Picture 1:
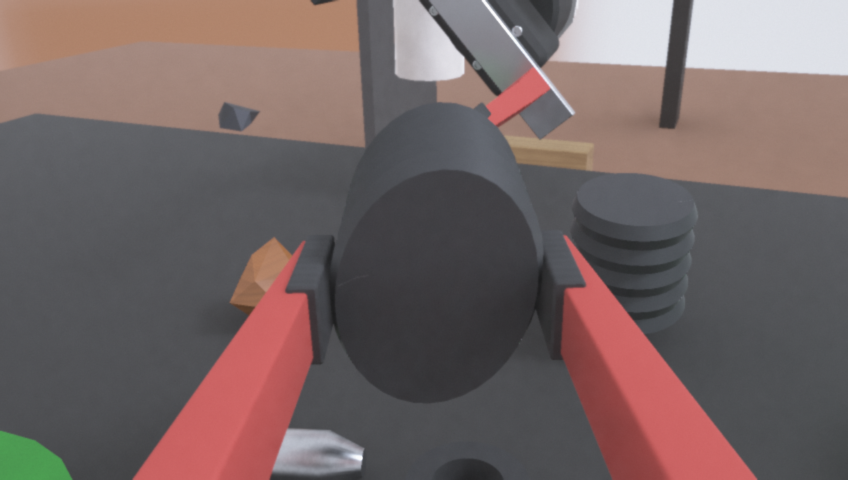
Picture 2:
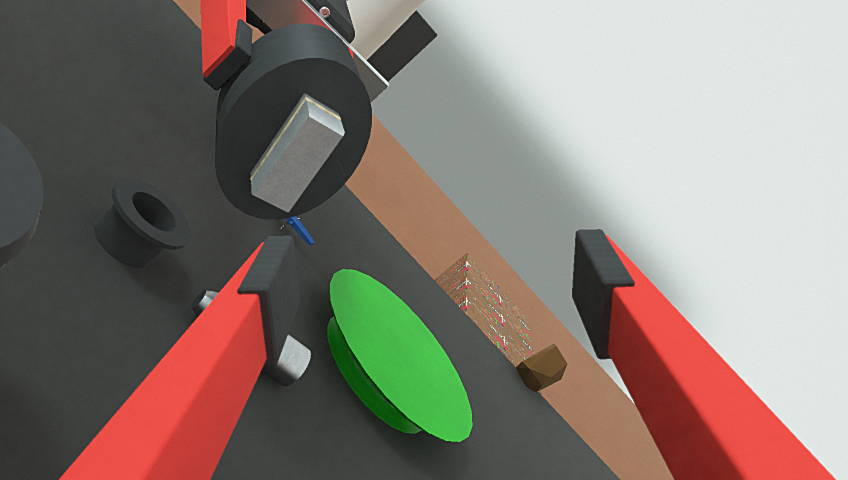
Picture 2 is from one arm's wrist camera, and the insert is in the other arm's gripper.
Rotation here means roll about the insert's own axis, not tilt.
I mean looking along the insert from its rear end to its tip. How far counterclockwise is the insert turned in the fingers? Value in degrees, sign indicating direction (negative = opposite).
-11
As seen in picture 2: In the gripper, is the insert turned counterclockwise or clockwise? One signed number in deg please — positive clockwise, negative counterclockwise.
-11
